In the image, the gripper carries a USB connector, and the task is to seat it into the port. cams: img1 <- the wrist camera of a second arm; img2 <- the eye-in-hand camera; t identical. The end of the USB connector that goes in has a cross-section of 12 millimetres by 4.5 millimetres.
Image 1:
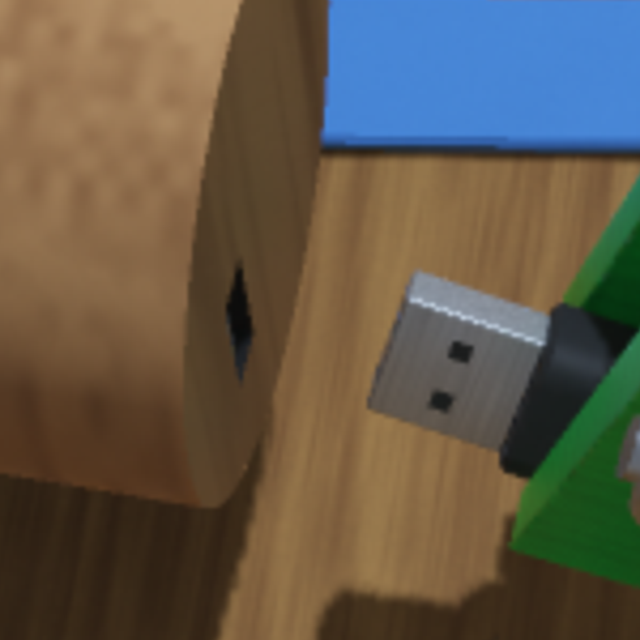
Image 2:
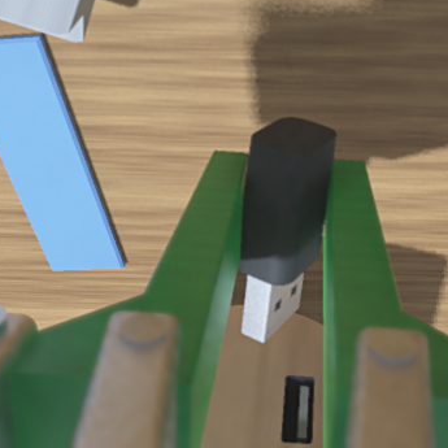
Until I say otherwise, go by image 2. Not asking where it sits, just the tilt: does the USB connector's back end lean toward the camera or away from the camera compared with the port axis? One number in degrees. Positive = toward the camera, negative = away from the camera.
-14
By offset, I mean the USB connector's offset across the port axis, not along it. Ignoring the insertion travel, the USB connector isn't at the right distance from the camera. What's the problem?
It's too far from the camera.
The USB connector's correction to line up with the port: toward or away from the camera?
Toward
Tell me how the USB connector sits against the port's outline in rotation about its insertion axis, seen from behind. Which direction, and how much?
Clockwise, 28 degrees
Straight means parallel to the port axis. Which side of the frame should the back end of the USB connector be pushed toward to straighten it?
Left
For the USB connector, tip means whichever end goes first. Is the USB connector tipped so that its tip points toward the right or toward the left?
Its tip points toward the left.
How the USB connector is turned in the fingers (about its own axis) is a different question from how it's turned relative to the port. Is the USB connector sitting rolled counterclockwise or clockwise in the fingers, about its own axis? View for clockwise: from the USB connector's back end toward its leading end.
Clockwise
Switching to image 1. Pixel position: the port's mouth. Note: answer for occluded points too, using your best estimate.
(239, 322)
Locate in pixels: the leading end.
(389, 339)
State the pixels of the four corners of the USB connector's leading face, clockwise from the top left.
(414, 267), (406, 297), (364, 409), (372, 378)
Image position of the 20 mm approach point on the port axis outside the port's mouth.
(486, 363)
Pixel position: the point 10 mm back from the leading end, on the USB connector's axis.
(503, 377)
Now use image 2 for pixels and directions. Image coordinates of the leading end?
(270, 320)
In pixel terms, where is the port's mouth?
(298, 408)
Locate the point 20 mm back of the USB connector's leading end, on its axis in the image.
(284, 219)
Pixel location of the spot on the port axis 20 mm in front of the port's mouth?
(305, 334)
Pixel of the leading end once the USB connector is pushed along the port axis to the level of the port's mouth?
(269, 357)
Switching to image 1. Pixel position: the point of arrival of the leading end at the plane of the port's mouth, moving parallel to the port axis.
(265, 319)
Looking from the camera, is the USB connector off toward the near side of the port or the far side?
Far side
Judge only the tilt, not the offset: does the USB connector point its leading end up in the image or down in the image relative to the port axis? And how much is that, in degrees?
Up, 9 deg
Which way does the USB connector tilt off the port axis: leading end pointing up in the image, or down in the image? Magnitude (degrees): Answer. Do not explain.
Up, 9 deg
